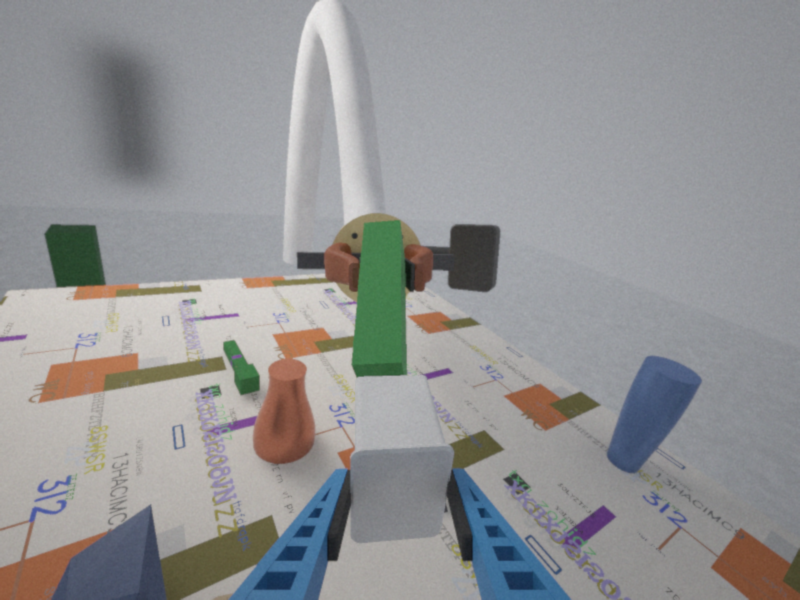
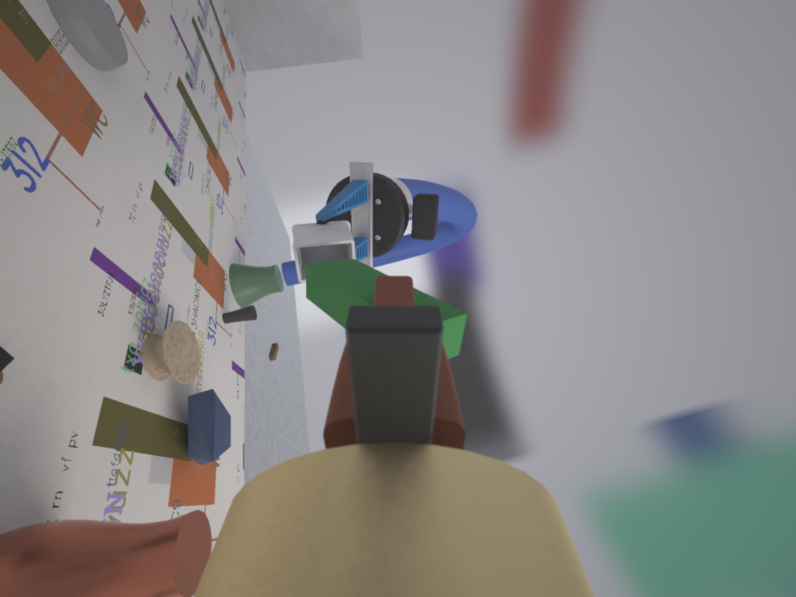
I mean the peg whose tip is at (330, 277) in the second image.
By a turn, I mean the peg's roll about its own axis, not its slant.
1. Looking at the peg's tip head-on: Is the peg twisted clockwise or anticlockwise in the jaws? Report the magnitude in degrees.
11.0 degrees anticlockwise
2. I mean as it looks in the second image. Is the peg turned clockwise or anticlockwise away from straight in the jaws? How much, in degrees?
11.0 degrees clockwise
